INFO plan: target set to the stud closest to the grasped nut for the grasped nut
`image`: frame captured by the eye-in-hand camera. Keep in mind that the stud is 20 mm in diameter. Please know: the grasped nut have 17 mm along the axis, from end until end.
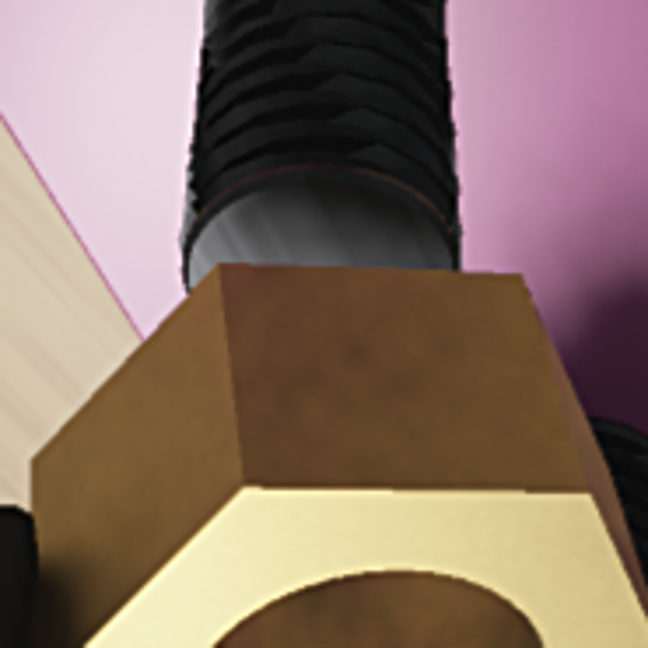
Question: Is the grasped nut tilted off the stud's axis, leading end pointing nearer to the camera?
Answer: No
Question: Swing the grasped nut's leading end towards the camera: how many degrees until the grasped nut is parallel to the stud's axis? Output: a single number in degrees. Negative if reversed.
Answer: 4
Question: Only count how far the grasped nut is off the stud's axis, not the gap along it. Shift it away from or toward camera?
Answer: Toward
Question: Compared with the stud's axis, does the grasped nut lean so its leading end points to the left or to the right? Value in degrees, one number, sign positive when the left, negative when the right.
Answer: 8
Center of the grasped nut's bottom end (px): (326, 461)
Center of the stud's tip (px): (320, 277)
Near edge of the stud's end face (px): (321, 180)
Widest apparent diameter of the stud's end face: 264 px
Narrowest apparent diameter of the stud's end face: 187 px
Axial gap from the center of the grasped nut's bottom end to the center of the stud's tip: 14.3 mm
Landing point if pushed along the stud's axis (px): (329, 287)
